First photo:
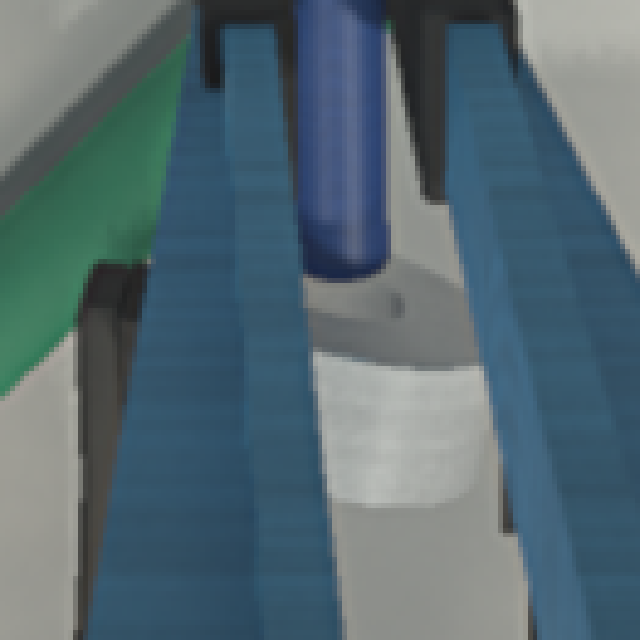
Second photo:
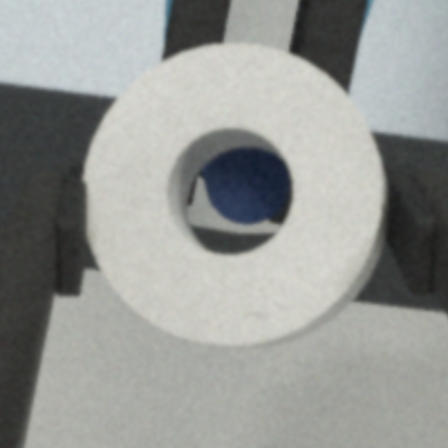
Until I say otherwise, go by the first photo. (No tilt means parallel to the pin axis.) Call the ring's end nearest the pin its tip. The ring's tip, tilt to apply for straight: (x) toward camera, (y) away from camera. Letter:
x
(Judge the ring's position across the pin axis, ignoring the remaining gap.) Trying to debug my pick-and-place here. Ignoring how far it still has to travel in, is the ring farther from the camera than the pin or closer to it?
Farther
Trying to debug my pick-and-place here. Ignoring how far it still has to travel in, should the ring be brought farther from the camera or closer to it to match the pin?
Closer
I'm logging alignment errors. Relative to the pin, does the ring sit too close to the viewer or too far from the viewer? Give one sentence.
It sits too far from the viewer.
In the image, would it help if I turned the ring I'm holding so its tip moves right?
No
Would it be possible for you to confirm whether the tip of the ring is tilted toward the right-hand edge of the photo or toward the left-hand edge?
It is tilted toward the right-hand edge.
